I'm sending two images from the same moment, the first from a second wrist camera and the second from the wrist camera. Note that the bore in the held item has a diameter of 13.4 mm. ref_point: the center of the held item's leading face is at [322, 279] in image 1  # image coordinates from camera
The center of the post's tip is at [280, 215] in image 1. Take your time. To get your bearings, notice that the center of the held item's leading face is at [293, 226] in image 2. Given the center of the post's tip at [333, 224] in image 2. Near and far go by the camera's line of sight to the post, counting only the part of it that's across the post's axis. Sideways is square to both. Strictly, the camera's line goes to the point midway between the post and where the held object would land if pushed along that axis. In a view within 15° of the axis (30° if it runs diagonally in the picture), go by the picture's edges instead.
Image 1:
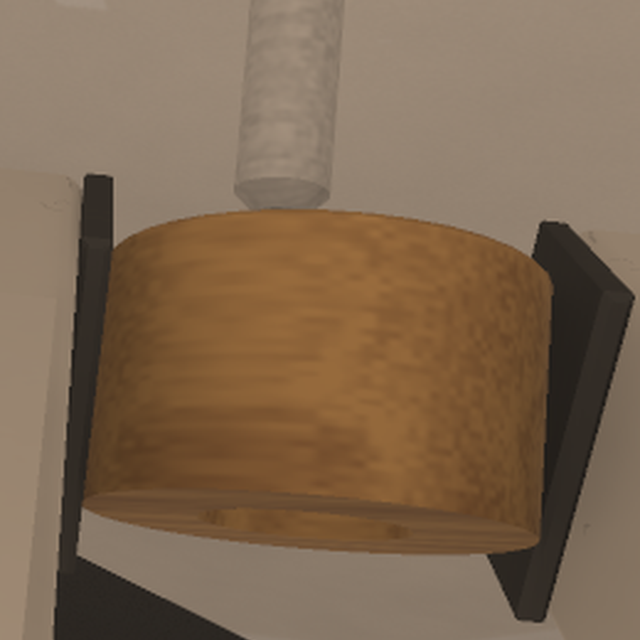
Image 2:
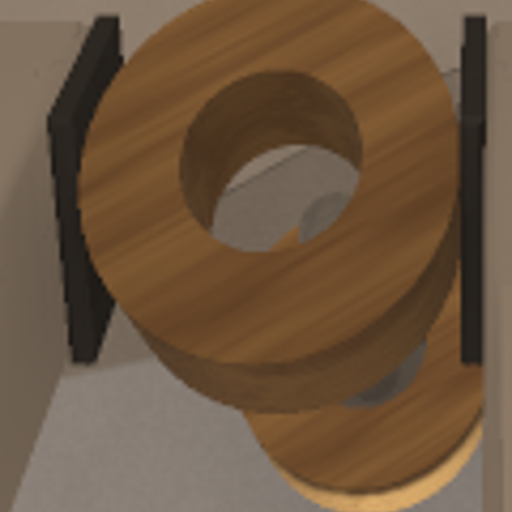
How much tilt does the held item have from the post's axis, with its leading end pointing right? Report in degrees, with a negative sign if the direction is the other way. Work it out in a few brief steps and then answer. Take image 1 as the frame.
Leading end at [322, 279]
10 mm back along its center line: [310, 433]
If it were straight, that would be at [311, 433]
The difference has a component of 0.2 px left
At about 16.2 px/mm, that's 0.2 / 16.2 = 0.0 mm
Its back end leans asin(0.0 / 10) = 0° that way
Answer: 0
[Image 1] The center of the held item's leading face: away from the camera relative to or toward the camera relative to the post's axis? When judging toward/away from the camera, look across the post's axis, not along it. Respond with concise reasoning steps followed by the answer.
Image 1: leading end at [322, 279], post at [280, 215]
Image 2: leading end at [293, 226], post at [333, 224]
Let g be the gap along the axis, d the offset away from image 1's camera, and s the offset to the right in image 1
s ≈ 3.0 mm
In image 1 it looks 3.9 mm out along the axis: 0.95 g + 0.32 d - 0.01 s = 3.9
In image 2 it looks 0.8 mm out along the axis: 0.31 g + 0.94 d + 0.16 s = 0.8
Solving: g = 4.5 mm, d = -1.2 mm
Answer: toward
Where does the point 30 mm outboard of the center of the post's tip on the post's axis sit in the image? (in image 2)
[296, 85]
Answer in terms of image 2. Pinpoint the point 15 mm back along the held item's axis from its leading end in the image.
[272, 161]
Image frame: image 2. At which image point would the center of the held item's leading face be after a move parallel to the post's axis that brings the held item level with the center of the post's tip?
[299, 243]
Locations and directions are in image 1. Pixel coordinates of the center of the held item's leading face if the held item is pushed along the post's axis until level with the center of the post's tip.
[327, 212]
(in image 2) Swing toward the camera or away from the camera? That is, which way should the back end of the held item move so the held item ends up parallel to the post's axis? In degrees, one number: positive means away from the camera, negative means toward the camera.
0
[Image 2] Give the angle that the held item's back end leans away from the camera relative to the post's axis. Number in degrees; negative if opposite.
0
